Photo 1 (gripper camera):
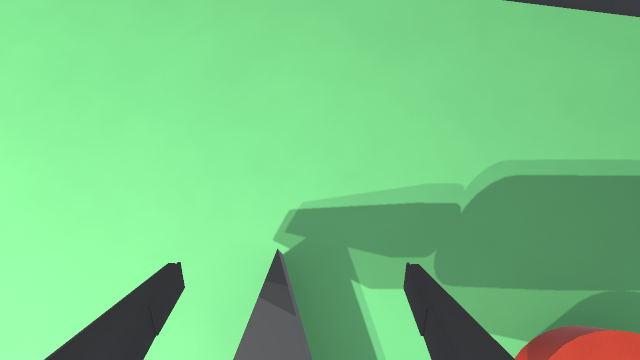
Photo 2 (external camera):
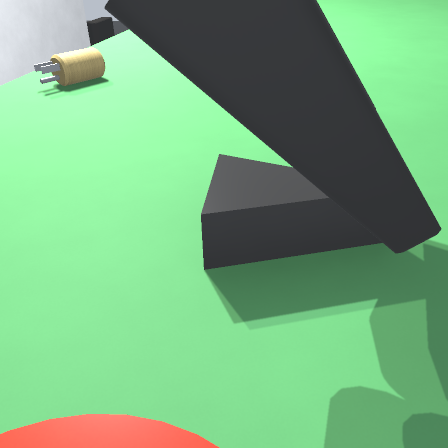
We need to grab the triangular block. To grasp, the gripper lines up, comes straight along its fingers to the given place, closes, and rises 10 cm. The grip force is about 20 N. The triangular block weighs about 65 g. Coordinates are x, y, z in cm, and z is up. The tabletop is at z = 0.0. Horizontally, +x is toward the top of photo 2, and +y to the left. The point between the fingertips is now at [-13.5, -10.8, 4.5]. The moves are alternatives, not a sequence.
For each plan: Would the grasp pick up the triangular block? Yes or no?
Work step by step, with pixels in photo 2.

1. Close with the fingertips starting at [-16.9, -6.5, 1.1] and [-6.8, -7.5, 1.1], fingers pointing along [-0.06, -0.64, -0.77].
Open fingertips: [280, 285] and [279, 166]
Their height above the table: 1.1 cm
Way in: clear.
The fingers overlap it by 2.9 cm from their tips.
Width at the pads: 5.2 cm
Once gripped, the pads press on it about 20° from head-on.
Weight: about 65 g
Center of mass: [272, 210]
The pads can hold that.
Answer: Yes

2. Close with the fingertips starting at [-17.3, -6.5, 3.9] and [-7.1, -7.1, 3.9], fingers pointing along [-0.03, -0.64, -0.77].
Open fingertips: [287, 228] and [274, 121]
Their height above the table: 3.9 cm
Way in: clear.
Between the pads: nothing. They close 0.8 cm short of it.
Answer: No

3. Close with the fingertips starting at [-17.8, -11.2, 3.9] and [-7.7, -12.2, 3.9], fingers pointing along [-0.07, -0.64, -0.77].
Open fingertips: [431, 235] and [375, 123]
Their height above the table: 3.9 cm
Way in: clear.
Between the pads: nothing. They close 0.8 cm short of it.
Answer: No

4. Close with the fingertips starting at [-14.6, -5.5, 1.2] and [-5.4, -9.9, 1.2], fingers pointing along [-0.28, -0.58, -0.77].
Open fingertips: [251, 248] and [318, 155]
Their height above the table: 1.2 cm
Way in: a finger hits the triangular block at [204, 203].
Answer: No
